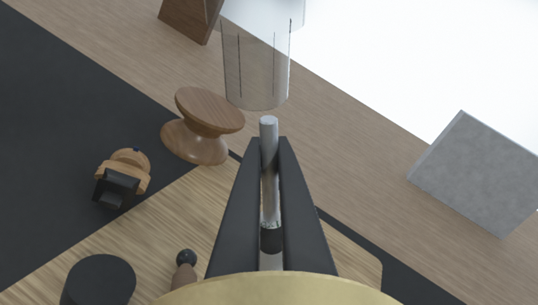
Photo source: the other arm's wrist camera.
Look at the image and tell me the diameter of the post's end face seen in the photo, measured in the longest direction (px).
16

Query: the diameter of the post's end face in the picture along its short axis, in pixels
7

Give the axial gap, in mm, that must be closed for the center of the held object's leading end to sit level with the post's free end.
27.4 mm

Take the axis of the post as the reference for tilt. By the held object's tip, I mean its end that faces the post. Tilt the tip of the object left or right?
Right

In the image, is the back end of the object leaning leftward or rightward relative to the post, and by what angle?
Rightward, 1.8°

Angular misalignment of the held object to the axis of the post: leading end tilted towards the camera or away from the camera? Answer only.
away

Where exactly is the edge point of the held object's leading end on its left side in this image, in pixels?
x=225, y=95

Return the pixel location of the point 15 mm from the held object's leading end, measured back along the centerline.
x=256, y=35

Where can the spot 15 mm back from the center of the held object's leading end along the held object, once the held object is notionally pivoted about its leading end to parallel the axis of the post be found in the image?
x=254, y=33

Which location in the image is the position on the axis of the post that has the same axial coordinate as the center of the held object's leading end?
x=266, y=48

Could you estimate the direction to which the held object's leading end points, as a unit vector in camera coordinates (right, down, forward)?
[-0.02, 0.79, 0.62]

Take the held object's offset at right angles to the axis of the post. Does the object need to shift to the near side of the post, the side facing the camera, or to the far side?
far

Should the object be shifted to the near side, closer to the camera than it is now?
No

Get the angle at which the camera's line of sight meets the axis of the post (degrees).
63.0

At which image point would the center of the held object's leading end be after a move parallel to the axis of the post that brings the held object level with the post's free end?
x=260, y=183

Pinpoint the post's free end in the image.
x=268, y=118

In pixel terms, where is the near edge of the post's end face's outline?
x=268, y=122

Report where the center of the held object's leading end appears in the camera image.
x=256, y=95
